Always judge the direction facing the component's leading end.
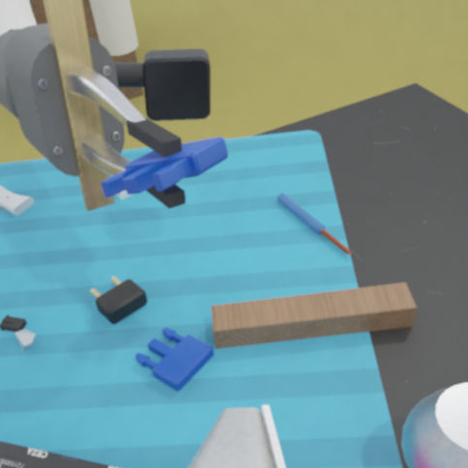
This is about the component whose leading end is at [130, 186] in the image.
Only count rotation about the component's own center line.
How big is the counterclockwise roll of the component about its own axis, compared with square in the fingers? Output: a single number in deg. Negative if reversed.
+17
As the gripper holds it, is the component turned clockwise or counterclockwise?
counterclockwise
